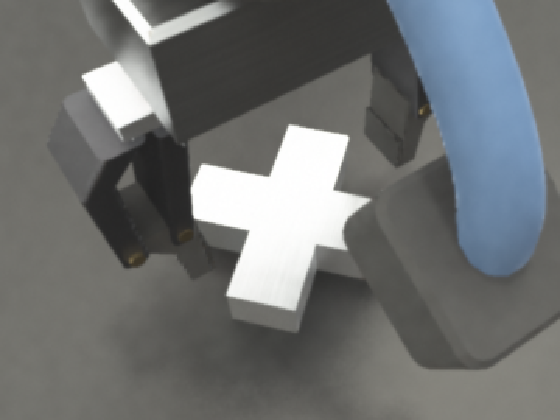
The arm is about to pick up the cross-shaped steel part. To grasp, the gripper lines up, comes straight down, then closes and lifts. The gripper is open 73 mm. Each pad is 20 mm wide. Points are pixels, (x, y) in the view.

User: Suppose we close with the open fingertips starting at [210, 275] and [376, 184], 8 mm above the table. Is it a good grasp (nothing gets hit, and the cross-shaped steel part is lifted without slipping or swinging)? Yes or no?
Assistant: Yes
